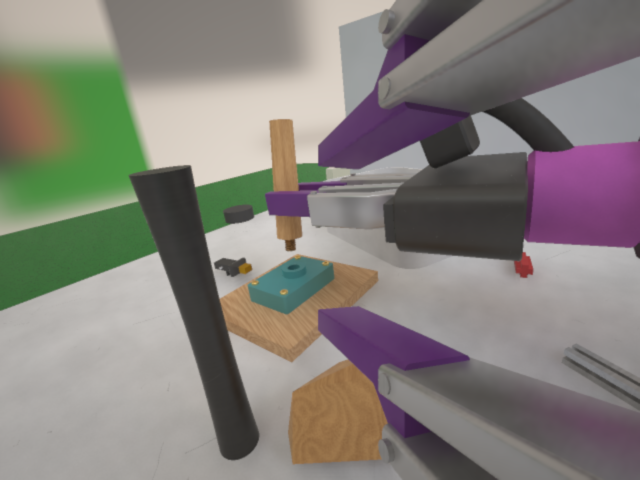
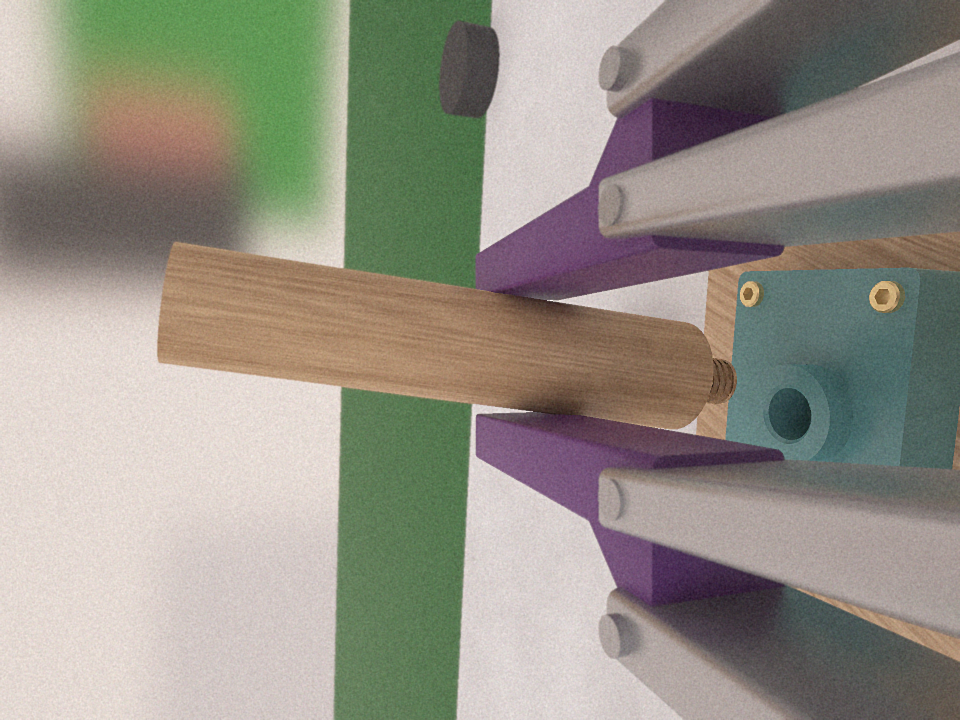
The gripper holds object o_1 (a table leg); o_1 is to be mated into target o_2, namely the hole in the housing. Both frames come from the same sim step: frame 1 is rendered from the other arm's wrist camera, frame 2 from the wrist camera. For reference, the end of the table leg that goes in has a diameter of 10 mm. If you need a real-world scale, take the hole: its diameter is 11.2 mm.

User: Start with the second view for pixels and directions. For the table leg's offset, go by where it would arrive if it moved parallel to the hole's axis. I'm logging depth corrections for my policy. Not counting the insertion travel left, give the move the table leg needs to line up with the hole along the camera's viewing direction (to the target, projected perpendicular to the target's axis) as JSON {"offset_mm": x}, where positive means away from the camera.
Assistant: {"offset_mm": -5.2}
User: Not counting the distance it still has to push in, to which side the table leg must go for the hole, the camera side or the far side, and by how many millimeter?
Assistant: To the camera side, 5.2 mm.
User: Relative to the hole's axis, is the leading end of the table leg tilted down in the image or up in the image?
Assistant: Down
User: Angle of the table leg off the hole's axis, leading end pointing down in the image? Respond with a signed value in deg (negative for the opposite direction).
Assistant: 7
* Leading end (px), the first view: (290, 249)
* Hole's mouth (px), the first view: (293, 266)
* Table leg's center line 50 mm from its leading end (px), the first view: (286, 193)
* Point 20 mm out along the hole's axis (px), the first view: (290, 245)
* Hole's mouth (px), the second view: (786, 414)
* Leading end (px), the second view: (721, 382)
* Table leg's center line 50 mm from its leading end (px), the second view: (509, 351)
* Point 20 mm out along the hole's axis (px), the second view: (711, 417)
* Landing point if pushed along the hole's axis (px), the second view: (765, 381)
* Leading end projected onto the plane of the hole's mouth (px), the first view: (292, 262)
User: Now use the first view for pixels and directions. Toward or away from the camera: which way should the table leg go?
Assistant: Toward the camera
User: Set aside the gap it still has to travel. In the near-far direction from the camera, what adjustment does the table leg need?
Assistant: Move it nearer the camera.
